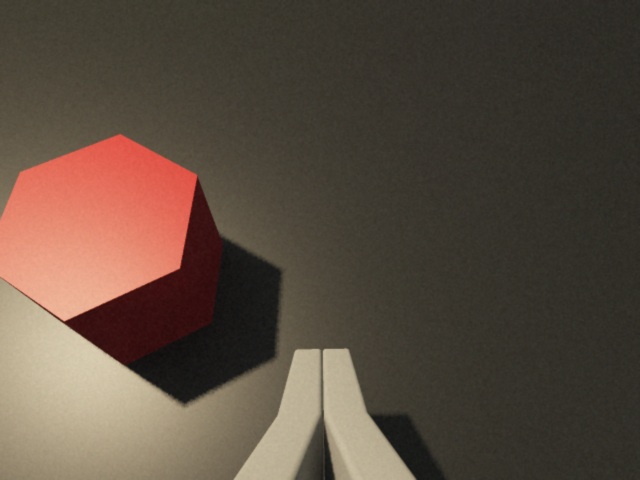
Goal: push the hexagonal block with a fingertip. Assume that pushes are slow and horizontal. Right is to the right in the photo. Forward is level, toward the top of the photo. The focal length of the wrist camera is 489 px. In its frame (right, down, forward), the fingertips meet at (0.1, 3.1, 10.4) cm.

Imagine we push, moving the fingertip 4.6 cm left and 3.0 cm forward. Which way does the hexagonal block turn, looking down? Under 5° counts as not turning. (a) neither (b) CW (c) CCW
a

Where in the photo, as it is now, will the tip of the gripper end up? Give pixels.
(134, 259)

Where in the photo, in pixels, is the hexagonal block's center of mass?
(122, 252)
